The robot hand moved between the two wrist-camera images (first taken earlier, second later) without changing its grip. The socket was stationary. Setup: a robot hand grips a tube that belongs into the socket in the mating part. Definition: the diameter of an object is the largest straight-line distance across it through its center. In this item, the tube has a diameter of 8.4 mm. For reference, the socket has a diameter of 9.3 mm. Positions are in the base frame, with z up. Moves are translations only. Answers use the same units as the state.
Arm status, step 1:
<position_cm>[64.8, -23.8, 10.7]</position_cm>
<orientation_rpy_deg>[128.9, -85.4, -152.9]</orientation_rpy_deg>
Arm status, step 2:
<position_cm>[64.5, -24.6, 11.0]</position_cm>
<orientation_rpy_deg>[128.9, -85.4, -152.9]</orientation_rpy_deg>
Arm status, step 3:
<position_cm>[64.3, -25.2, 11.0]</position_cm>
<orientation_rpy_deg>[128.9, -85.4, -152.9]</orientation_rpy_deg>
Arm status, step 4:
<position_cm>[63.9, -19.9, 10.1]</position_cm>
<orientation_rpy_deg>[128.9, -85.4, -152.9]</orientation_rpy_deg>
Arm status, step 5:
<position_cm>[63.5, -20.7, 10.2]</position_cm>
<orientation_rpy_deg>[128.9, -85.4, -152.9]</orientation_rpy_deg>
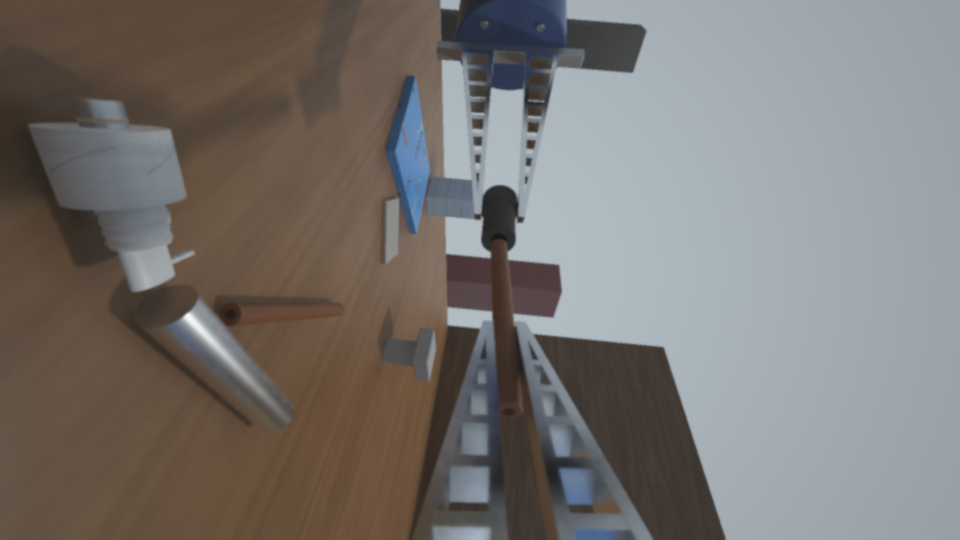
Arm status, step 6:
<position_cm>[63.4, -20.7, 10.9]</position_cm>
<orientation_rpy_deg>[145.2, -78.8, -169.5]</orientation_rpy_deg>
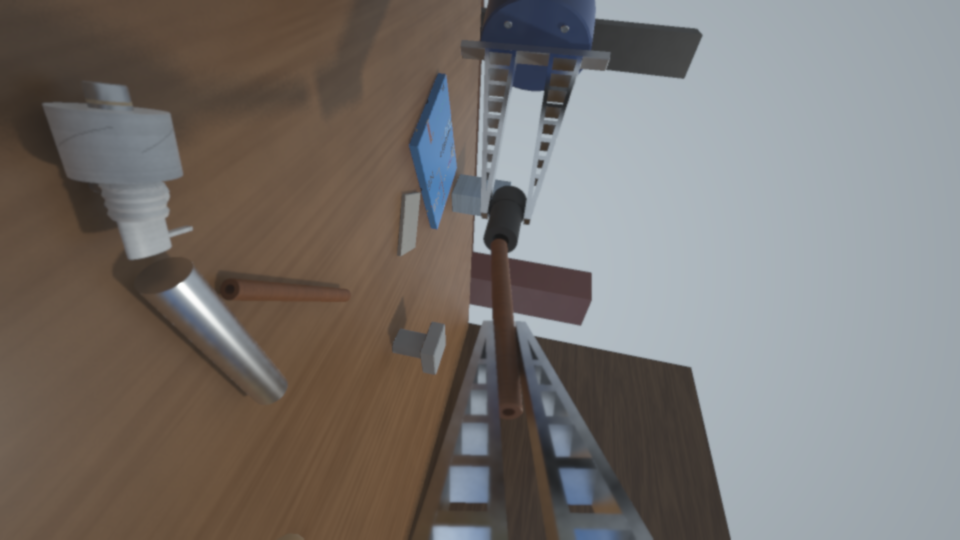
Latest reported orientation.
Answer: [145.2, -78.8, -169.5]
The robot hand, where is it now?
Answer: [63.4, -20.7, 10.9]
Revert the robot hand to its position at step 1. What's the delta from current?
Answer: [1.4, -3.1, -0.2]
